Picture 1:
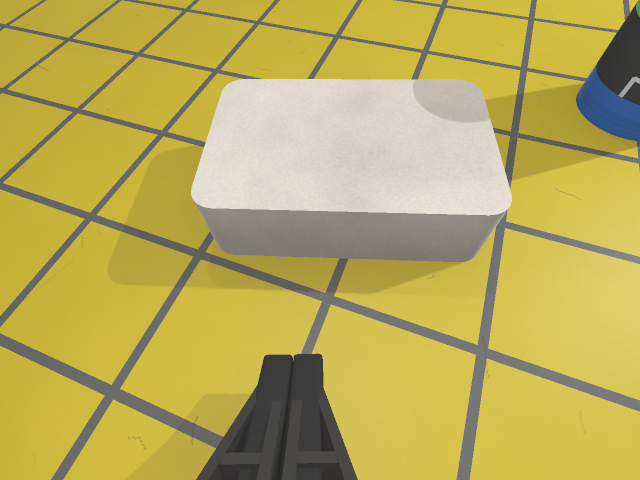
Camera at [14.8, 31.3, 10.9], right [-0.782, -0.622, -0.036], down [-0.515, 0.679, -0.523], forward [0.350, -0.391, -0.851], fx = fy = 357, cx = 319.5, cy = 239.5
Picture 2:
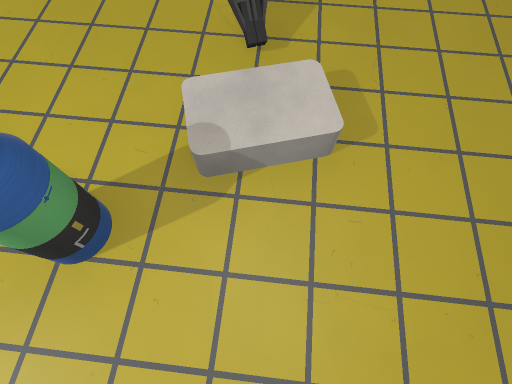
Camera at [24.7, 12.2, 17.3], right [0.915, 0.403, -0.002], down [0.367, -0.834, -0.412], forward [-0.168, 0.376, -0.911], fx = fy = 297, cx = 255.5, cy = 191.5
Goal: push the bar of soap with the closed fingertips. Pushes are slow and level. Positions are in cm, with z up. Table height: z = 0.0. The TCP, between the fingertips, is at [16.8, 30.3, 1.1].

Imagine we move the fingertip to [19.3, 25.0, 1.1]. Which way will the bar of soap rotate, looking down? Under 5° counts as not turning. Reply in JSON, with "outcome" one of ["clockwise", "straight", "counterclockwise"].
{"outcome": "straight"}
